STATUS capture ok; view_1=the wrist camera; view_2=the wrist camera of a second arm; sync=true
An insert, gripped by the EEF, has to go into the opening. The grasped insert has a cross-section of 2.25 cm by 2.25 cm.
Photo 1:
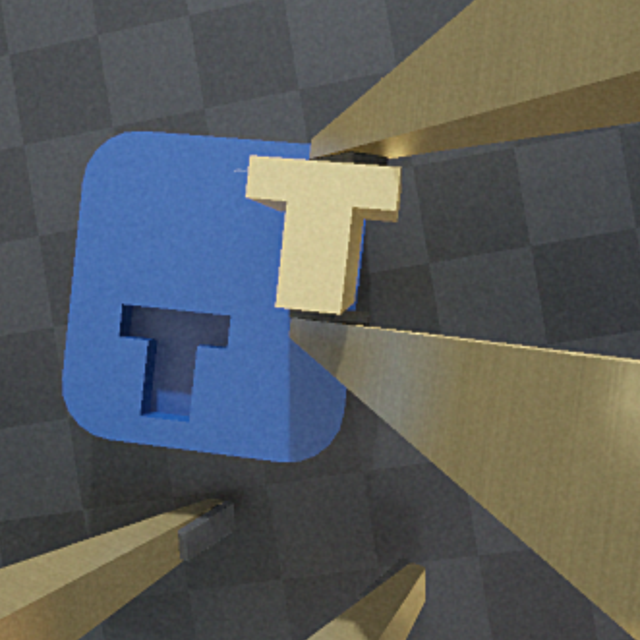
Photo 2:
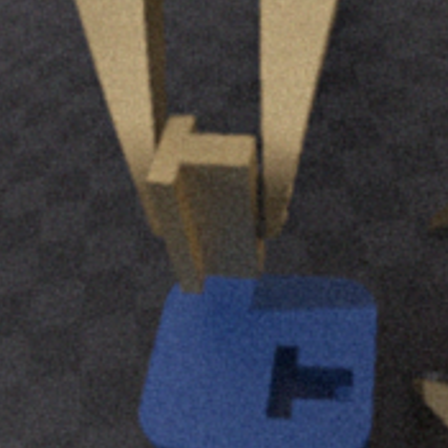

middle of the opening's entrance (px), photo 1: [170, 364]
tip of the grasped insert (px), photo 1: [335, 242]
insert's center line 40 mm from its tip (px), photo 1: [319, 237]
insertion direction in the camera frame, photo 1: [0.18, -0.01, 0.98]
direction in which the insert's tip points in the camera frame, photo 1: [0.23, -0.06, 0.97]
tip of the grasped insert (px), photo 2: [225, 263]
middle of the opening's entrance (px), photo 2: [311, 382]
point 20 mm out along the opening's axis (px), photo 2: [307, 347]
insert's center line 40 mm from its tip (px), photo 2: [207, 169]
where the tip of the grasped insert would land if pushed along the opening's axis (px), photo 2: [231, 286]
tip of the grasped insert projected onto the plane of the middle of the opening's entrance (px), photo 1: [335, 246]

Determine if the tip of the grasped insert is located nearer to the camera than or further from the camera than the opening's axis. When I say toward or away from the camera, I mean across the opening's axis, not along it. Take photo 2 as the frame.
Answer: further

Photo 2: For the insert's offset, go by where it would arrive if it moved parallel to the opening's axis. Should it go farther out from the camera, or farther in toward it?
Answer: Farther in toward the camera, 38.3 mm.

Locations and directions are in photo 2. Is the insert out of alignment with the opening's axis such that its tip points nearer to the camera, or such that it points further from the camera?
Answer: further

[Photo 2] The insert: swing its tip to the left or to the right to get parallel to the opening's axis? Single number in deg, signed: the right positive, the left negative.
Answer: +2.2

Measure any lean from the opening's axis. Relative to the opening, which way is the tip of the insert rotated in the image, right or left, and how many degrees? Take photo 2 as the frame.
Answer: Left, 2.2 degrees
